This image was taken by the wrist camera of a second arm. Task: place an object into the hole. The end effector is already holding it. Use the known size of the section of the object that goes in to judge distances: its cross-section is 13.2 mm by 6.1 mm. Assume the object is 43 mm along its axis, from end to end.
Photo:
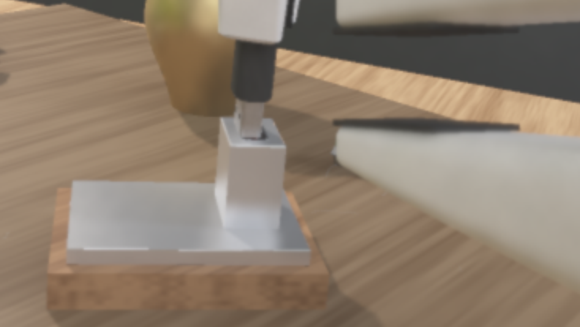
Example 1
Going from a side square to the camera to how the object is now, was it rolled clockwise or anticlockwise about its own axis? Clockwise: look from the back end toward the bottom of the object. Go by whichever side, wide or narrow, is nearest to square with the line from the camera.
Anticlockwise
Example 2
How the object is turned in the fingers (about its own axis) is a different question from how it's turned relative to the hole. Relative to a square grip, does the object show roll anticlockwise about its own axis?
Yes
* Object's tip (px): (247, 130)
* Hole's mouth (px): (252, 131)
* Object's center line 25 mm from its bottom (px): (256, 44)
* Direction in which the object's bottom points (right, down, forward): [-0.09, 0.97, 0.22]
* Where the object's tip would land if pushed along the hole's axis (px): (246, 130)
